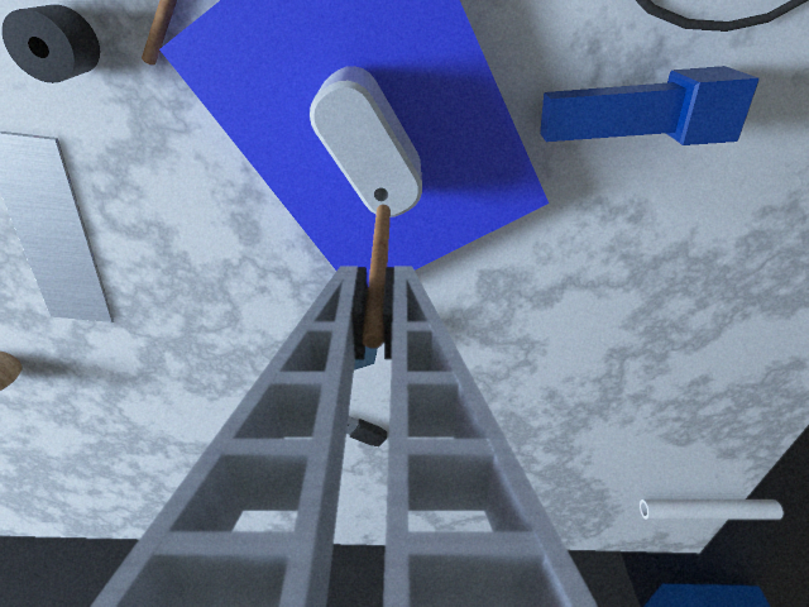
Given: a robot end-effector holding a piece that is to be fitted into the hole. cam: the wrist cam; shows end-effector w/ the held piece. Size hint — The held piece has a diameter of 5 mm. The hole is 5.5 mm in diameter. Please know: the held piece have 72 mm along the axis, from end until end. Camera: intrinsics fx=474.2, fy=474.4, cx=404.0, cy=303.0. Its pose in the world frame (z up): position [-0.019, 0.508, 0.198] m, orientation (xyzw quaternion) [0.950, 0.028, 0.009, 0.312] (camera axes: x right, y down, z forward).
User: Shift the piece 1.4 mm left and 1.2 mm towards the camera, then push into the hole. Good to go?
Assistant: Yes. It's already straight, so go ahead.
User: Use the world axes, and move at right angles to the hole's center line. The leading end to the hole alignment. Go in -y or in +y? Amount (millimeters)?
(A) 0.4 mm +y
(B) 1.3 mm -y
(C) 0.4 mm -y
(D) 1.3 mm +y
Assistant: D
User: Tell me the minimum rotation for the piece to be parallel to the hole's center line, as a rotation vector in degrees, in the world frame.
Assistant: [0, 0, 0]
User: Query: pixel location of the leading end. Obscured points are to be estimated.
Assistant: x=383, y=210
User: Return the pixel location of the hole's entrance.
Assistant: x=381, y=194
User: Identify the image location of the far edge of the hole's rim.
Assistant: x=380, y=201
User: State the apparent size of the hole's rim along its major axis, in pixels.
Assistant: 15
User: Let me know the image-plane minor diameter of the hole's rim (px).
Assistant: 13
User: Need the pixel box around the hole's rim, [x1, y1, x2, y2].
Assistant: [373, 187, 388, 201]
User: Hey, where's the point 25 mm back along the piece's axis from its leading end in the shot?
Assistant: x=380, y=244
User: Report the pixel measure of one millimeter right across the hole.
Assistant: 2.7
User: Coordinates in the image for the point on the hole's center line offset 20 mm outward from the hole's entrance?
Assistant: x=378, y=218
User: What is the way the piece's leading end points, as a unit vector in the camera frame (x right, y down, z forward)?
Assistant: [0.00, -0.59, 0.80]
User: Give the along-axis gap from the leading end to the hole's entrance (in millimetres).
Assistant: 10.6
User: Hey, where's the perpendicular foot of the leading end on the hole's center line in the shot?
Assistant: x=380, y=206
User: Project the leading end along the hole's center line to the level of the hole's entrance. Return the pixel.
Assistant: x=384, y=198
